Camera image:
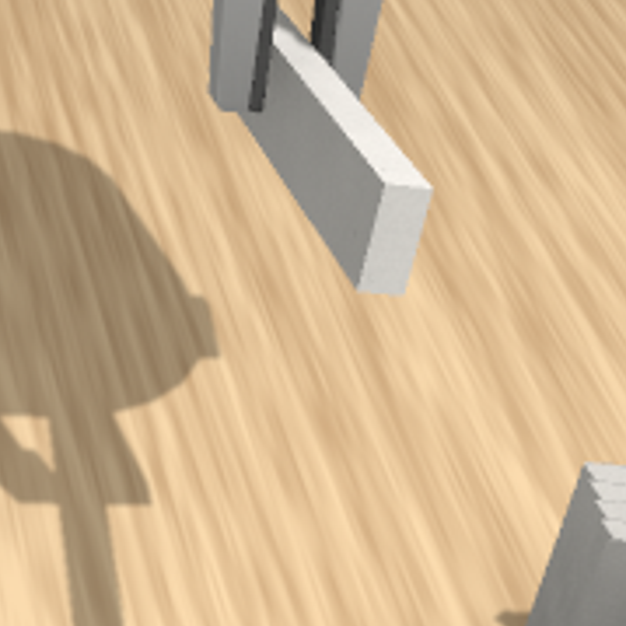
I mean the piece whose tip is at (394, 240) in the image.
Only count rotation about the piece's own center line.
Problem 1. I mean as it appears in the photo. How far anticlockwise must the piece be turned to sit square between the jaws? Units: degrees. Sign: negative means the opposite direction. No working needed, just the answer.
+5
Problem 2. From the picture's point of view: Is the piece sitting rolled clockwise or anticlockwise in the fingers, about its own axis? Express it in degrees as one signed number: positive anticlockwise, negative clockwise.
-5
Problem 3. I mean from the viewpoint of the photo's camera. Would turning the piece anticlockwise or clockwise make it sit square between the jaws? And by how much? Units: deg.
anticlockwise, 5°
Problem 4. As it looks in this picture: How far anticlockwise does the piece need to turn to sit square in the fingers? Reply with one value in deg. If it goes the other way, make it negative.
+5
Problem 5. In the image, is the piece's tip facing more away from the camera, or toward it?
toward
